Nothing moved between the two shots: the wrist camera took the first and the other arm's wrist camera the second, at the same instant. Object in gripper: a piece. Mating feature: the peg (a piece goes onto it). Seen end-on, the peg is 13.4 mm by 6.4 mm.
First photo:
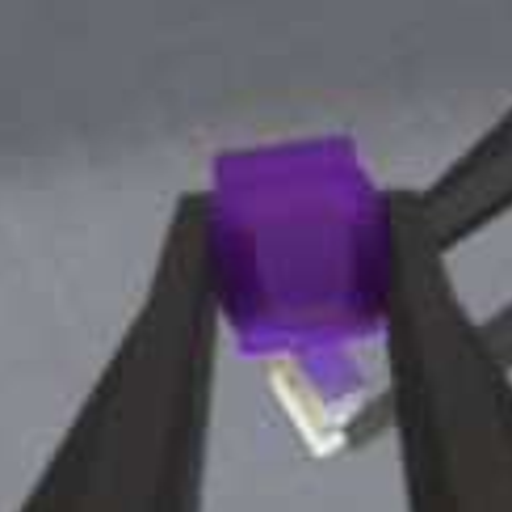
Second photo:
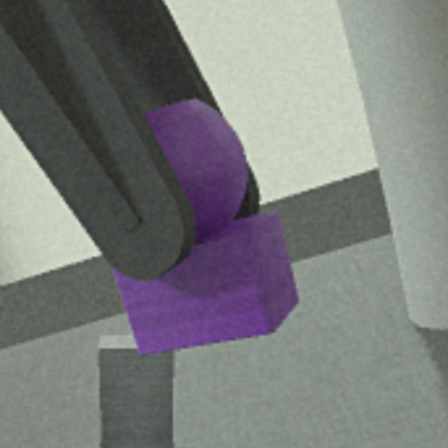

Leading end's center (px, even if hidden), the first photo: [291, 237]
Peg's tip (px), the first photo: [319, 354]
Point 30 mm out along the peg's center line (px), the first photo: [324, 307]
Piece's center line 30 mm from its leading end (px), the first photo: [301, 252]
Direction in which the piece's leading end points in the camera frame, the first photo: [-0.06, 0.01, 1.00]
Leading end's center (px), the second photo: [220, 328]
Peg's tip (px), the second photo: [136, 342]
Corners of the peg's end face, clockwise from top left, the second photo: [99, 336], [172, 335], [174, 348], [98, 349]
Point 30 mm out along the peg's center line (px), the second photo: [135, 170]
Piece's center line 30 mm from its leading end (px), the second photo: [172, 153]
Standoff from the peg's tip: 0.44 cm
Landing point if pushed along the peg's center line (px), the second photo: [218, 352]
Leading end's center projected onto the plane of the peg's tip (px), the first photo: [292, 246]
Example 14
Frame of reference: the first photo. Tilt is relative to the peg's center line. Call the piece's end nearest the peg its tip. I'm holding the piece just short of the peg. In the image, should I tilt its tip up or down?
Down
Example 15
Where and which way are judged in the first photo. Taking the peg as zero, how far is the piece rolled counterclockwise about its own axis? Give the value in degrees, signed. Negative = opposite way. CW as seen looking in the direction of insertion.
-24
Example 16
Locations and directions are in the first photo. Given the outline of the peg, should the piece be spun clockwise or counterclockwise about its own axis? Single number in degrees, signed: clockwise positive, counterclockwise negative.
-24
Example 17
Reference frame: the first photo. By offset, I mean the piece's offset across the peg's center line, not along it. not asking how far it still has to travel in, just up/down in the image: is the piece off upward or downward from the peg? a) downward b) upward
b
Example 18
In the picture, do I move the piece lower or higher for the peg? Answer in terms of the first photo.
Move it lower in the picture.
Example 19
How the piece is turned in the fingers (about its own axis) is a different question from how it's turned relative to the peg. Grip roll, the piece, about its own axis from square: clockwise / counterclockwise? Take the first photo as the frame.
Counterclockwise
